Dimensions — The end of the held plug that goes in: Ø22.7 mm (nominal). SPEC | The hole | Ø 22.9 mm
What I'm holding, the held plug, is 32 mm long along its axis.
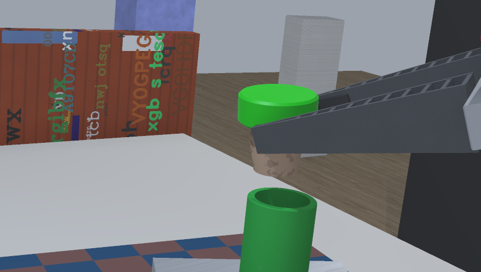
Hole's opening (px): (282, 198)
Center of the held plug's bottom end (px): (275, 169)
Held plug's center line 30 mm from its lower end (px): (278, 97)
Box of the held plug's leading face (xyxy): [253, 161, 297, 176]
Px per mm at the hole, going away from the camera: 0.8
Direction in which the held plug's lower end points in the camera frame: [-0.02, 0.95, 0.31]
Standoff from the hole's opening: 11.5 mm
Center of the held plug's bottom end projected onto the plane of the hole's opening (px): (272, 195)
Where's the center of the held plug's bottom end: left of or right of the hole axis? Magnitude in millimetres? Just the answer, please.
Left, 4.2 mm
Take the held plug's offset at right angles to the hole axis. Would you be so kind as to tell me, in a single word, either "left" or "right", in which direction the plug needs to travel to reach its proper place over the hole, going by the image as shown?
right
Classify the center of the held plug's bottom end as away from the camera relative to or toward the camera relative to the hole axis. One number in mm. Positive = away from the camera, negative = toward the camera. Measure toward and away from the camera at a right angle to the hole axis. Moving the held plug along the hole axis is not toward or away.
1.6
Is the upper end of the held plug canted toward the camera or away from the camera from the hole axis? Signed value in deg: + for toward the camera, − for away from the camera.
4
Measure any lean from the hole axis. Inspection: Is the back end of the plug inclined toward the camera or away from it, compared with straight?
The back end is inclined 4° toward the camera.
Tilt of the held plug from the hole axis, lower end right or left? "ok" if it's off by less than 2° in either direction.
Right
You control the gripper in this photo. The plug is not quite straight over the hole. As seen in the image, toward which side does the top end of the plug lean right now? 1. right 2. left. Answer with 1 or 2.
2
